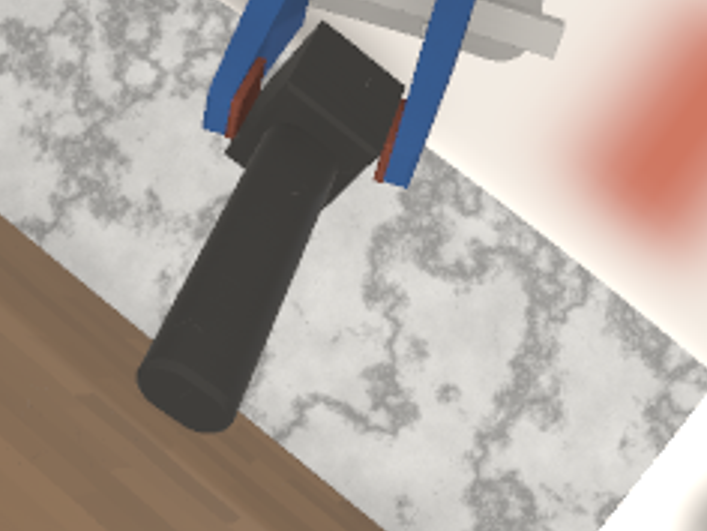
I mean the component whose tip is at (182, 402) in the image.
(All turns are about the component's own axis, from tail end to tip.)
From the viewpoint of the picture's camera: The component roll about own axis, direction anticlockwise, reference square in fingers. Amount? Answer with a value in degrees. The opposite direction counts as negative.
-25
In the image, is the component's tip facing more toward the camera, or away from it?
Toward
